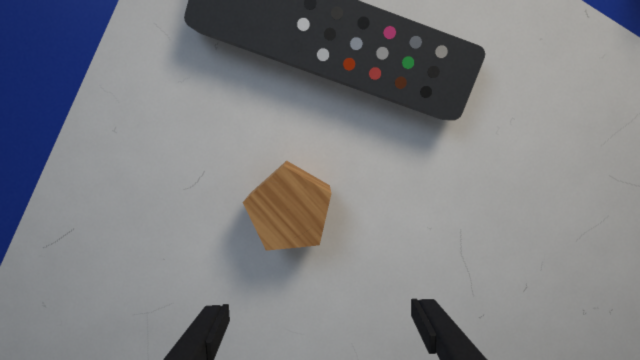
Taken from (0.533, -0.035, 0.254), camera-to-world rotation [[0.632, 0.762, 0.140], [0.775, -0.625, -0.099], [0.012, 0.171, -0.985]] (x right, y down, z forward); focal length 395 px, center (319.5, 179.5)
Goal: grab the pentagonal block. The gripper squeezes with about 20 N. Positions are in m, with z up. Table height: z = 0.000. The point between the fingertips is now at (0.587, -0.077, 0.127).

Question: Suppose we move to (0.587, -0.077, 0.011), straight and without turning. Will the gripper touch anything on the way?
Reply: Yes
